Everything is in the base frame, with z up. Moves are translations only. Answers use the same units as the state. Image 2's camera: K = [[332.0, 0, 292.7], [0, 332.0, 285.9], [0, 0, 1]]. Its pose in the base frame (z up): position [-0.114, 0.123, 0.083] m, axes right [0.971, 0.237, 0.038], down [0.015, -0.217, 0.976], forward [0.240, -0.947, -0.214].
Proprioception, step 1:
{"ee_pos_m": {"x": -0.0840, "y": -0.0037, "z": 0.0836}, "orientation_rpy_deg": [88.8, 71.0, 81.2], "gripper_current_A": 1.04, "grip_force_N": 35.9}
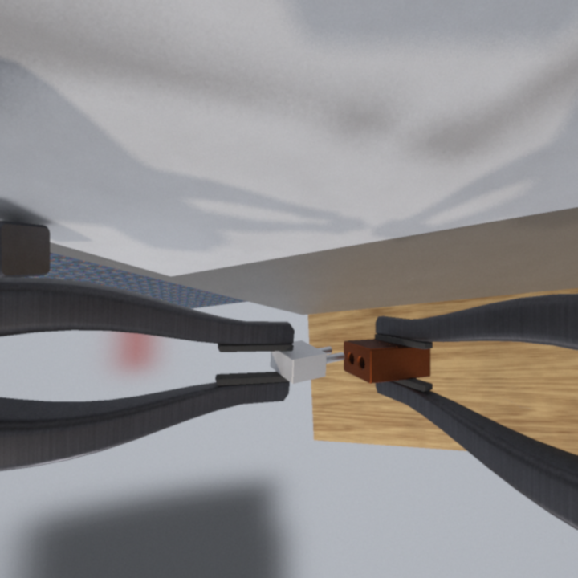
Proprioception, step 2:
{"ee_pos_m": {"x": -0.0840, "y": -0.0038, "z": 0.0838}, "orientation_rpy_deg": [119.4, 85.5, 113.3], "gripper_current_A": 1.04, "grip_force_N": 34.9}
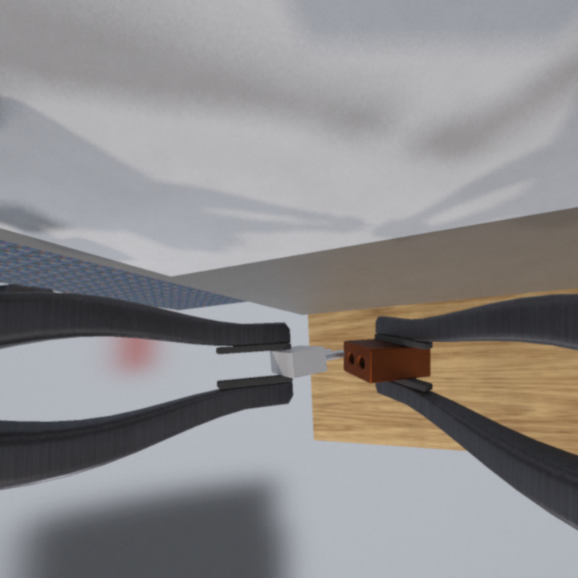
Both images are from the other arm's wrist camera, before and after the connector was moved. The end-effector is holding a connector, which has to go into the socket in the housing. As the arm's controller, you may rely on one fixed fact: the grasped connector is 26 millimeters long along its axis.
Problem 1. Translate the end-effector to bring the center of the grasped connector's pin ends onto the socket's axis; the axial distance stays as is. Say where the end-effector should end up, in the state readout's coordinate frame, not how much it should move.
{"x": -0.0834, "y": 0.0007, "z": 0.0875}
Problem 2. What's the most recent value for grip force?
34.9 N
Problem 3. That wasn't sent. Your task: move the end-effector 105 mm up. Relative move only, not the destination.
{"x": 0.0000, "y": 0.0000, "z": 0.1050}
